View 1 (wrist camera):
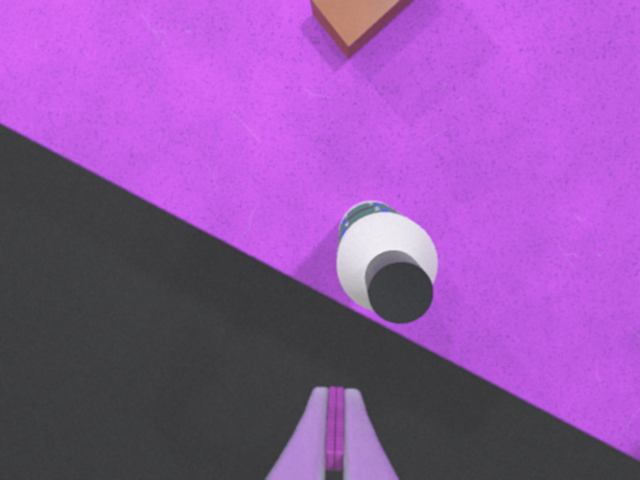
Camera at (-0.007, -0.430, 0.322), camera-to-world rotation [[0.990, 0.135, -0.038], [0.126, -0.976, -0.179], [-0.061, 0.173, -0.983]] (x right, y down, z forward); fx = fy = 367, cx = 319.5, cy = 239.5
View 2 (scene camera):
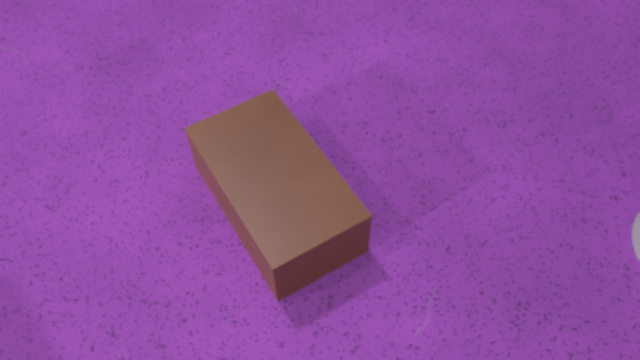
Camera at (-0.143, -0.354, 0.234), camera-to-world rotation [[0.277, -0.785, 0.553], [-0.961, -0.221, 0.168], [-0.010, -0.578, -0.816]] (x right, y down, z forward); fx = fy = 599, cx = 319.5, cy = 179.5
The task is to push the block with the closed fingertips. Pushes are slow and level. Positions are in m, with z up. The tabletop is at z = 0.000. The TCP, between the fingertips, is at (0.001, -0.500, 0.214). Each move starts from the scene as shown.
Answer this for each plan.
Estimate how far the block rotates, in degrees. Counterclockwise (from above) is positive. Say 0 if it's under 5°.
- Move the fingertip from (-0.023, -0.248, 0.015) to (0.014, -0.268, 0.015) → -29
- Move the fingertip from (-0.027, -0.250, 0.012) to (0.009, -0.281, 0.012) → -35
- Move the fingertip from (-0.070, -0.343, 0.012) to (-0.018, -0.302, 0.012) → 0
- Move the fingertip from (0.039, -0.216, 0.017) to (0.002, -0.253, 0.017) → 10
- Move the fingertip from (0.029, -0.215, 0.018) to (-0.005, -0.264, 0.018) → 13
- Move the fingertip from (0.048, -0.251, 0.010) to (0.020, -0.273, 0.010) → 0
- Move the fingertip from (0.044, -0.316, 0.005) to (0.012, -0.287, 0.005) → 17
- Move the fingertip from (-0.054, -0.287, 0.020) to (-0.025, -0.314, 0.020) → 30
